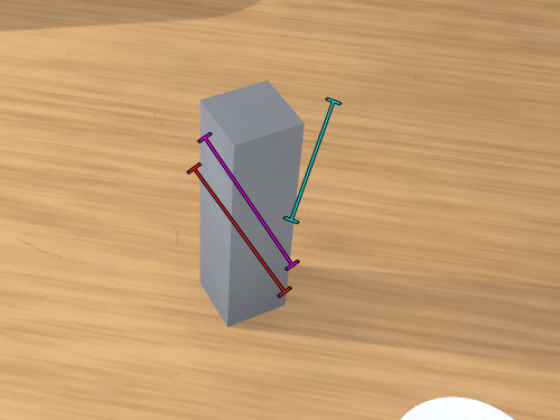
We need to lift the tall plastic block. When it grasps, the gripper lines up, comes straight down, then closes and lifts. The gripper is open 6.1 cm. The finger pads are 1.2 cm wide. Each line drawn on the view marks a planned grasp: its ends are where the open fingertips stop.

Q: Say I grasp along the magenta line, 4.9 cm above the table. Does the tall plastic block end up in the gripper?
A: Yes.
